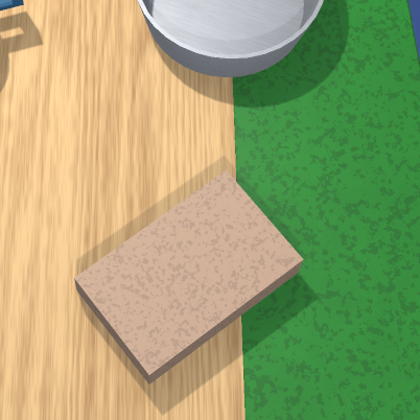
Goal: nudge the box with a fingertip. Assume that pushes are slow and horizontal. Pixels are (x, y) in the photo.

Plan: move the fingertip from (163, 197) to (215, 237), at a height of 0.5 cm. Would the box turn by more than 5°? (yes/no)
yes
